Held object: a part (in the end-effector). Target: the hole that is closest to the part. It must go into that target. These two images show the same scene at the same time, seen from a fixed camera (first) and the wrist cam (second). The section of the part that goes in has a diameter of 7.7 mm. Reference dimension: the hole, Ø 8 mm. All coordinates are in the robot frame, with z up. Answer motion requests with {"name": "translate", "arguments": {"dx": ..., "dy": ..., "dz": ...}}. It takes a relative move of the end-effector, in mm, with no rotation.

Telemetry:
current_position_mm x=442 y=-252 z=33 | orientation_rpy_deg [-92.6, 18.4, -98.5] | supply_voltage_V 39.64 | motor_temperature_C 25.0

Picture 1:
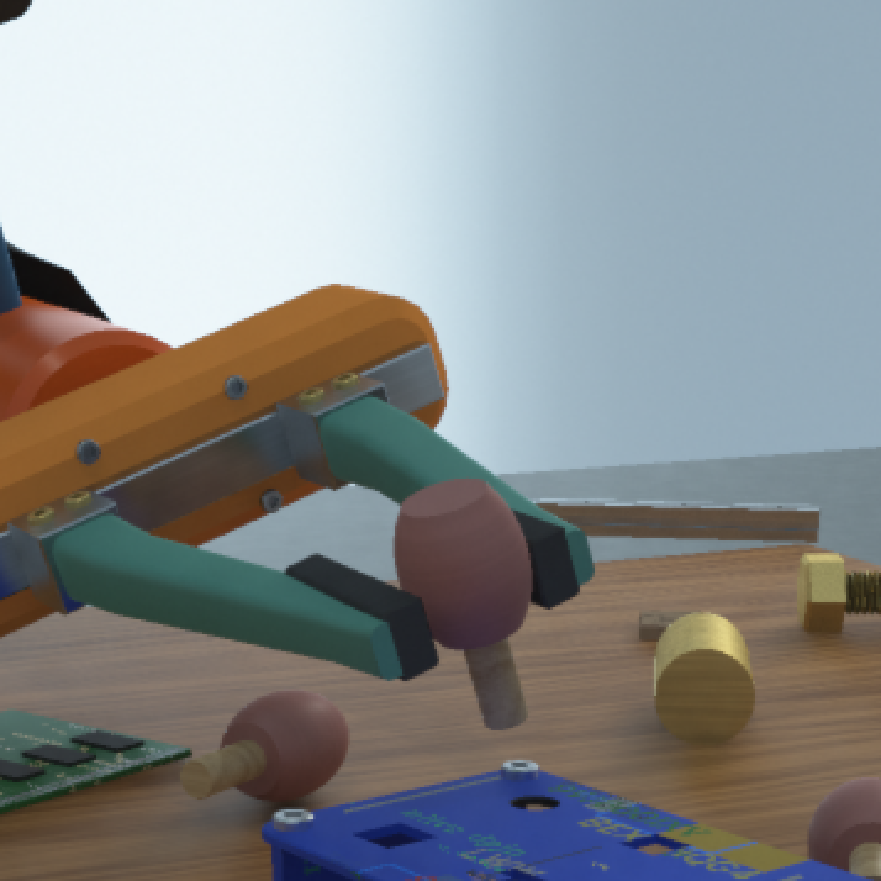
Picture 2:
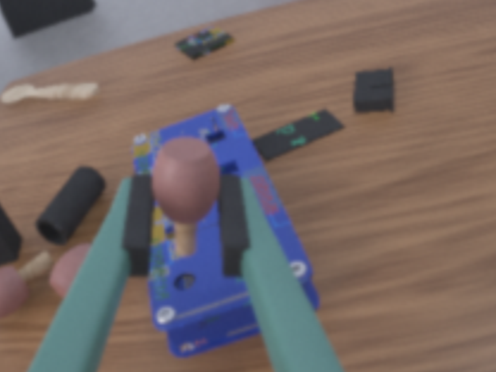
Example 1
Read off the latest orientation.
[-92.6, 18.4, -98.5]
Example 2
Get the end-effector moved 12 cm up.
{"name": "translate", "arguments": {"dx": 0, "dy": 0, "dz": 120}}
